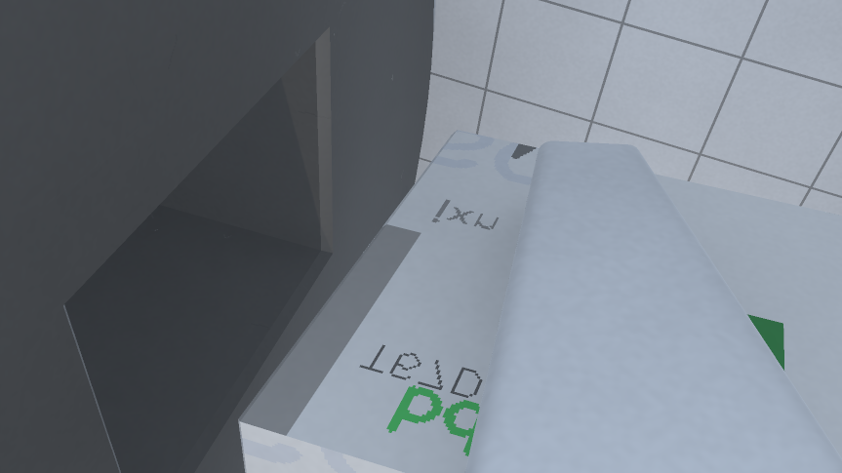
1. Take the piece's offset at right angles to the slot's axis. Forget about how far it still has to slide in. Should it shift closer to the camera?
No
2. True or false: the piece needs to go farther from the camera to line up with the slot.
True
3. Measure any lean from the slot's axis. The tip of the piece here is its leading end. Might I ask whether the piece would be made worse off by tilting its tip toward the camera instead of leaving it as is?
No
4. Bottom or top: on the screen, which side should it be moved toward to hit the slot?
top
